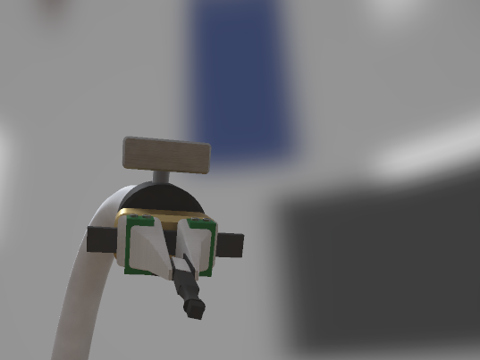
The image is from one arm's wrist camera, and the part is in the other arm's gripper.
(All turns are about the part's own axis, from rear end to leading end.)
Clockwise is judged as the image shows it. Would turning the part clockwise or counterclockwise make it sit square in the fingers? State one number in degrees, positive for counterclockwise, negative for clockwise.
11
